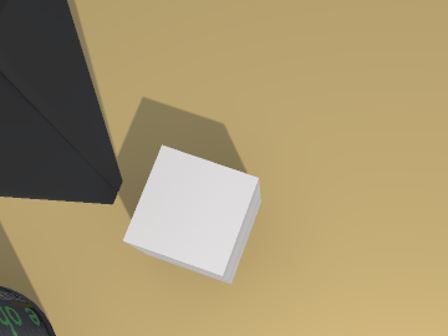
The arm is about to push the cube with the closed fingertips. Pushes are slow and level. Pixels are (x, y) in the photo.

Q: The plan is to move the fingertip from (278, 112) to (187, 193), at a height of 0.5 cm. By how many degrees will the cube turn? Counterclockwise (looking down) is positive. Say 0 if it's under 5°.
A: 18
